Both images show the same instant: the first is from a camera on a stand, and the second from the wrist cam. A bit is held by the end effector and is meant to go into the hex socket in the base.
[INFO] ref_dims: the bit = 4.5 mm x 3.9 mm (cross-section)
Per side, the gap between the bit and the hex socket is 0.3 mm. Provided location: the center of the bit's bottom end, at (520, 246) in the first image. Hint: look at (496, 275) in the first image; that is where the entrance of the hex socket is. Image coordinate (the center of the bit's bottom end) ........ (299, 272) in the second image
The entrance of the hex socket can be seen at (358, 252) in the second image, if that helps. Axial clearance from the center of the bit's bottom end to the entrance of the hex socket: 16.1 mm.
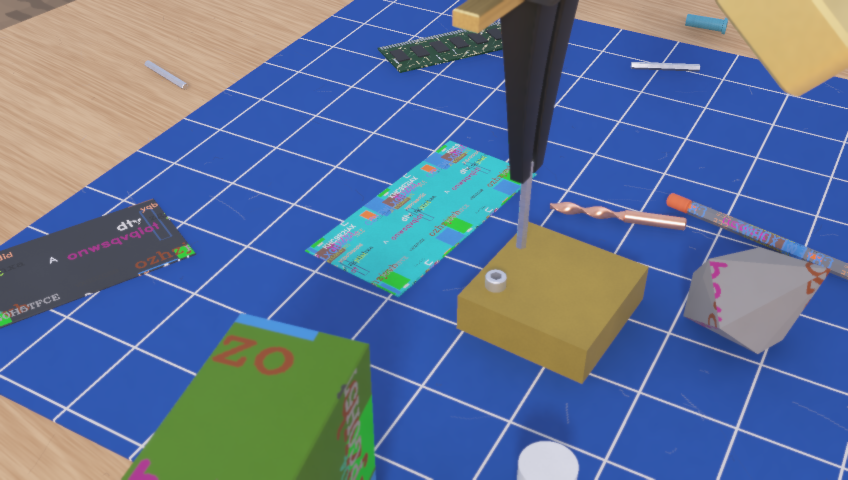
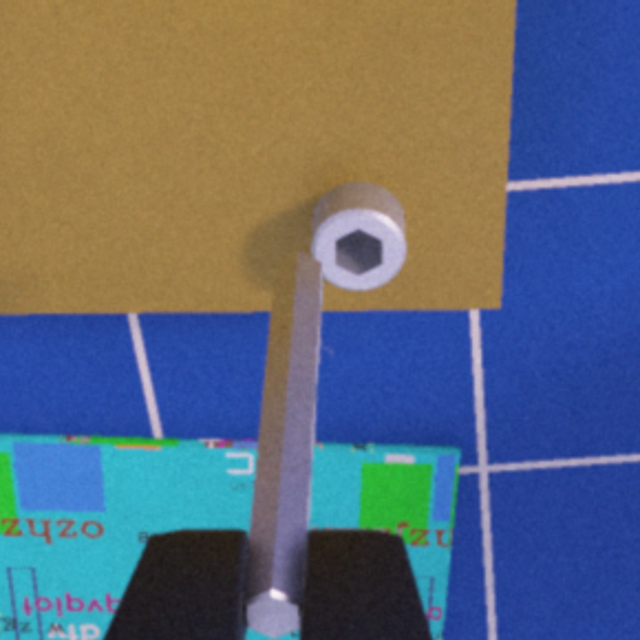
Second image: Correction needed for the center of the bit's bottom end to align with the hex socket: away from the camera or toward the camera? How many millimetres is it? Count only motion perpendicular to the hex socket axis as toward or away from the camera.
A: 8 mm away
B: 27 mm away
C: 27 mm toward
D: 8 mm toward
A
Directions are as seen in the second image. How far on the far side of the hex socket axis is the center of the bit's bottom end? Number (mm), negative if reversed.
-8
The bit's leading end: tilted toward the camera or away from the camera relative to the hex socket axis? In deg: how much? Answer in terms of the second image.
0 degrees
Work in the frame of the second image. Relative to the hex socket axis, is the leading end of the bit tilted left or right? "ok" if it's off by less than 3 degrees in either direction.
ok
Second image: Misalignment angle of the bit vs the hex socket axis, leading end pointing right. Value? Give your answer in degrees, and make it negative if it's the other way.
1
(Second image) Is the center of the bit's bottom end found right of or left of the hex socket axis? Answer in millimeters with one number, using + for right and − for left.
-5
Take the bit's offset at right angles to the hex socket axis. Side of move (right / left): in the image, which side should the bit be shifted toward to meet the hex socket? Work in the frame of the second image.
Right
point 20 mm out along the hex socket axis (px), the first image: (498, 238)
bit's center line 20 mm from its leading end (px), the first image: (524, 206)
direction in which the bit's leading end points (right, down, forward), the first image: [-0.01, 0.80, 0.60]
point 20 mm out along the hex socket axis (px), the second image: (359, 375)
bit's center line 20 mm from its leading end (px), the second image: (288, 414)
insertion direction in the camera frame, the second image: [-0.02, -0.66, 0.76]
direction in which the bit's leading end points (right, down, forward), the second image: [0.00, -0.66, 0.75]
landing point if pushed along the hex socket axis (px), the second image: (303, 177)
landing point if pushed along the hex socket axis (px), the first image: (518, 276)
